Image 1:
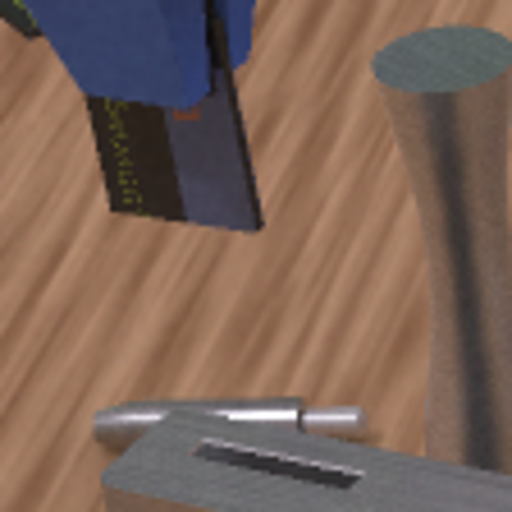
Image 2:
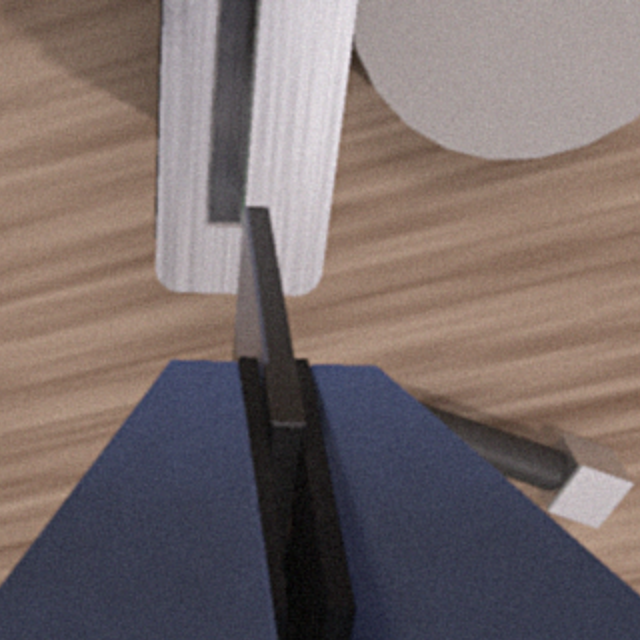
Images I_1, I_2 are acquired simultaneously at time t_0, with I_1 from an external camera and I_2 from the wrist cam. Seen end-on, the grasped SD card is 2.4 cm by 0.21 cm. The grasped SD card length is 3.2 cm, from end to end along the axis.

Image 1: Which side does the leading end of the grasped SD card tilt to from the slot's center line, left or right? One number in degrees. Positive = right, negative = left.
2.0

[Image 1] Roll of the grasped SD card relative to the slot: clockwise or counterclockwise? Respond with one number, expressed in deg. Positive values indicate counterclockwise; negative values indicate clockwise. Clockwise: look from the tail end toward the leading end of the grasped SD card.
0.0

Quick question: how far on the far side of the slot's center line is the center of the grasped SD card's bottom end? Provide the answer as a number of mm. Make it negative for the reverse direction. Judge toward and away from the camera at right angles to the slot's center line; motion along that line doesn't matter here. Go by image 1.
4.5

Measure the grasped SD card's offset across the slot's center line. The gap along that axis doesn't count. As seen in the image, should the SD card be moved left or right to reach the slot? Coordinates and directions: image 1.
Right

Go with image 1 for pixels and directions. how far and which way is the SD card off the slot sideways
6.1 mm left
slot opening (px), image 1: (274, 463)
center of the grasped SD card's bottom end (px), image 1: (187, 220)
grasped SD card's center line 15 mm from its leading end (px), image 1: (166, 123)
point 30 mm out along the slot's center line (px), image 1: (243, 280)
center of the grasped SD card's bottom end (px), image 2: (245, 329)
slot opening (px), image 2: (231, 119)
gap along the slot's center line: 38.3 mm
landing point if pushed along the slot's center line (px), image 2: (229, 182)
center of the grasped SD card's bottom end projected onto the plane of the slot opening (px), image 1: (229, 454)
